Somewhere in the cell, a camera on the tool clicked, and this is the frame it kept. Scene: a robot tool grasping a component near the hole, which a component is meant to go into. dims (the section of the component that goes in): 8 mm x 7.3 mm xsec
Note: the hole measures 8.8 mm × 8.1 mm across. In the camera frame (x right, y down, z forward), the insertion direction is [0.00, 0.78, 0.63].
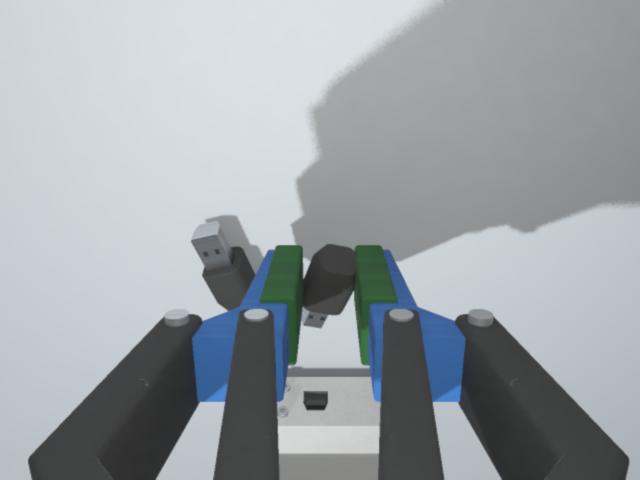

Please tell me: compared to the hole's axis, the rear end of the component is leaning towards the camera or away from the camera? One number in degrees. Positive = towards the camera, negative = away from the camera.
13
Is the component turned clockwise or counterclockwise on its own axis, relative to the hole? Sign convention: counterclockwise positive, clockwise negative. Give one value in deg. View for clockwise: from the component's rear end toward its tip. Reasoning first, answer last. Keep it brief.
Across its tip, its midline runs from [299, 314] to [325, 319]
Matched to the hole, that would run from [299, 314] to [325, 319]
So it's rolled about 0°
So: 0
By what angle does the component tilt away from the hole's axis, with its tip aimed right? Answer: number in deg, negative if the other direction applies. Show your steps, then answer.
Tip at [312, 316]
20 mm back along its center line: [329, 280]
If it were straight, that would be at [311, 266]
The difference has a component of 18.2 px right
At about 3.65 px/mm, that's 18.2 / 3.65 = 5.0 mm
Its rear end leans asin(5.0 / 20) = 14° that way, so its tip points left
So: -14
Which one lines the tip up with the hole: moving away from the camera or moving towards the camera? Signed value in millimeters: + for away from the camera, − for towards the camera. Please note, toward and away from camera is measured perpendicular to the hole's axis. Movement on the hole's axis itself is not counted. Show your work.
Tip at [312, 316], hole at [315, 400]
Gap along the axis ≈ 43.4 mm
Pushed straight in, it lands at [315, 402]
Its miss has a component of 2.0 px towards the camera
Scale that way ≈ 2.42 px/mm
Offset = 2.0 / 2.42 = 0.8 mm
So: 0.8
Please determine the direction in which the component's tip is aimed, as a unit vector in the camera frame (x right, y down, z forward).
[-0.26, 0.60, 0.76]
